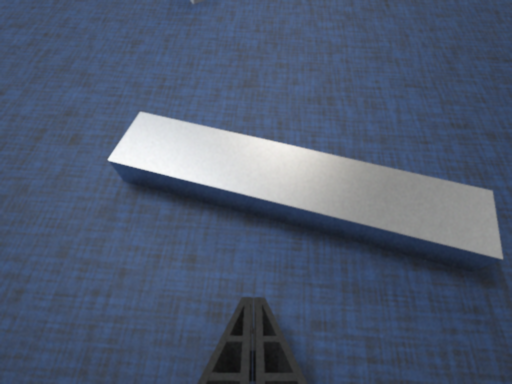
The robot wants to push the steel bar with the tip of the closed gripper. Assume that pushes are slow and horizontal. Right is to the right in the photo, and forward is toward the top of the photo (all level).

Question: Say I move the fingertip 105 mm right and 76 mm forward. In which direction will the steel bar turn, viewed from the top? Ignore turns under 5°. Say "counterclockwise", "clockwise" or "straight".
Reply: counterclockwise

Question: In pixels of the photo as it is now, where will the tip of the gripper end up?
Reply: [431, 172]

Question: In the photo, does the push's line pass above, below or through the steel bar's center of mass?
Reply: Below it
